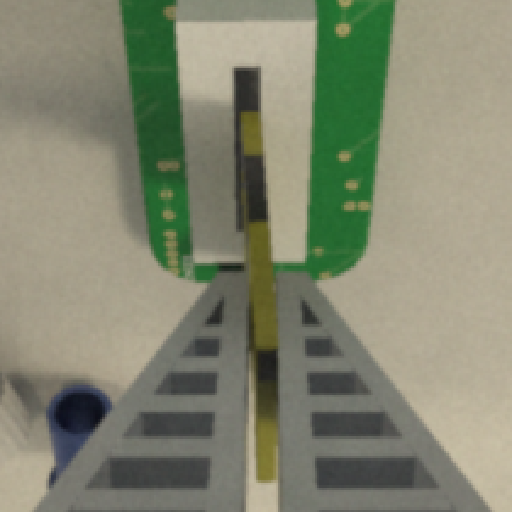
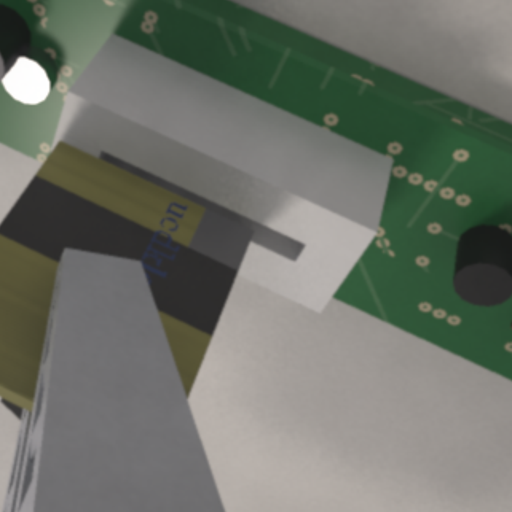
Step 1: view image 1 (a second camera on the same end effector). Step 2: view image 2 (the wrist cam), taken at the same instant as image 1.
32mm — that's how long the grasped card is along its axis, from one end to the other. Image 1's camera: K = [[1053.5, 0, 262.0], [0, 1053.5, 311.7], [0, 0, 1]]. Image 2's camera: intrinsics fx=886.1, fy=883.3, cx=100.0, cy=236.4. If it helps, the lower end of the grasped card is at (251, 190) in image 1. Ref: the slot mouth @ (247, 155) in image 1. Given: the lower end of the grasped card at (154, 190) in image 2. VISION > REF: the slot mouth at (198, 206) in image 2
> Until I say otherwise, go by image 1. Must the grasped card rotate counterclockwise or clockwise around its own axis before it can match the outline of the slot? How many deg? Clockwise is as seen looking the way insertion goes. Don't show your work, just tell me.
0°

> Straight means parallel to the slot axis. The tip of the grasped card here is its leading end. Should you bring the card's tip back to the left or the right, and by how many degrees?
The right, 2°

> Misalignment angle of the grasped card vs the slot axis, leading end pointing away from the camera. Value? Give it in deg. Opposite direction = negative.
0

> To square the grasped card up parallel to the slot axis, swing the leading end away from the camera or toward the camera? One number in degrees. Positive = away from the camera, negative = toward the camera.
0

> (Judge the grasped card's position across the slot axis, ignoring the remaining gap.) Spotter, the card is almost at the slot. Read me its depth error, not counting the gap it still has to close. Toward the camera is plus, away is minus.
-5.3 mm

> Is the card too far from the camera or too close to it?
Too far from the camera, by 5.3 mm.
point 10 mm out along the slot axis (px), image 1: (248, 219)
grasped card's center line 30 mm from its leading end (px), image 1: (265, 404)
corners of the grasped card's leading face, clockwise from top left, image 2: (60, 139), (255, 229), (248, 241), (56, 152)
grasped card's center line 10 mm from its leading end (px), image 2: (122, 247)
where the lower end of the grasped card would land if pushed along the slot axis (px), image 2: (154, 189)
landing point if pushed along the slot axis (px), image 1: (251, 189)
